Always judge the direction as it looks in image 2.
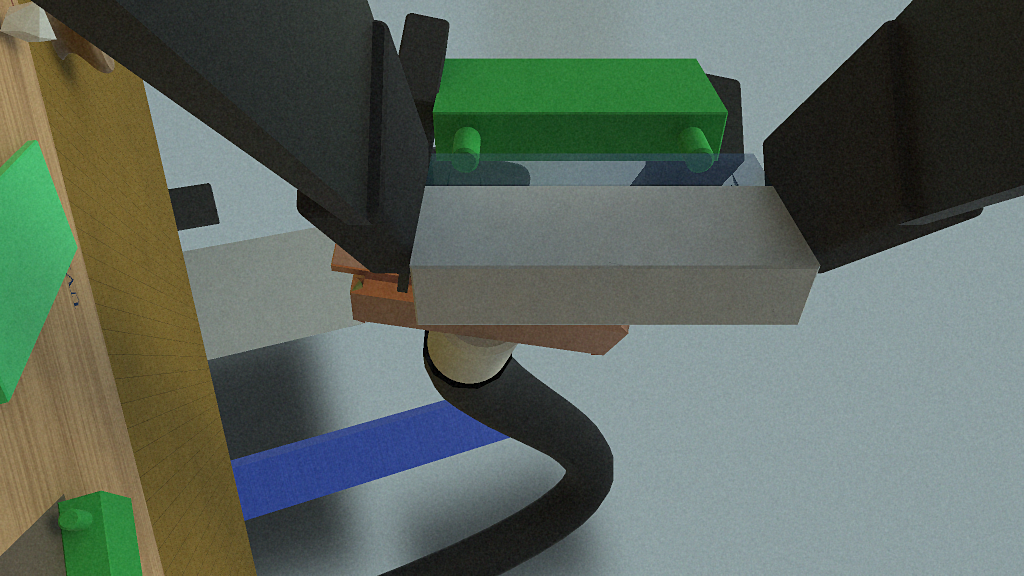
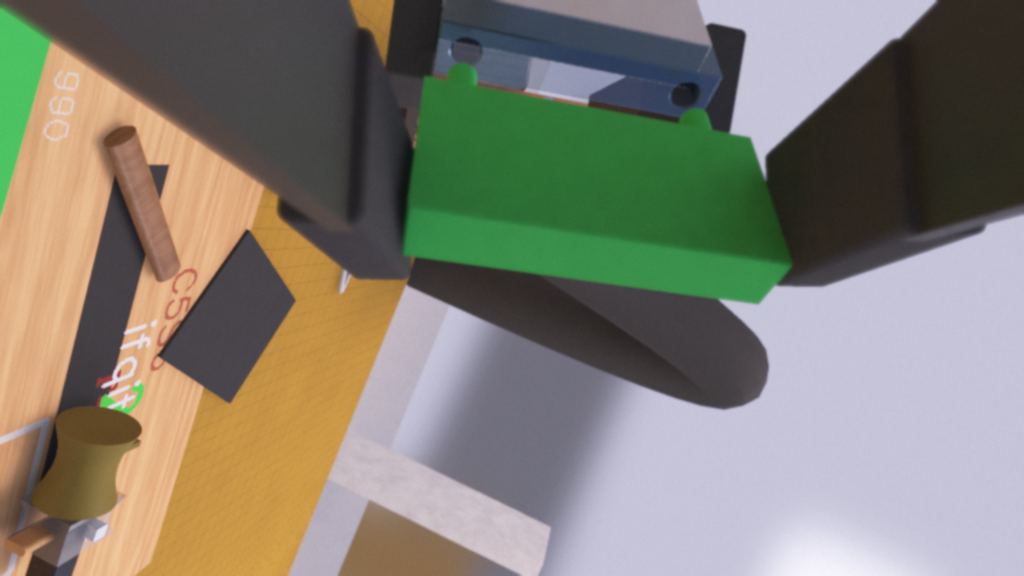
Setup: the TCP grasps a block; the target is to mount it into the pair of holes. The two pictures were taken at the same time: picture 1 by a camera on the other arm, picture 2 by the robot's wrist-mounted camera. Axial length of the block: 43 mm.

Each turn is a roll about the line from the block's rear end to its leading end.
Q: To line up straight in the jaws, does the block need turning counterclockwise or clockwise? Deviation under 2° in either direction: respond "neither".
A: Counterclockwise
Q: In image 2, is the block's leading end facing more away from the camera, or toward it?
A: Away
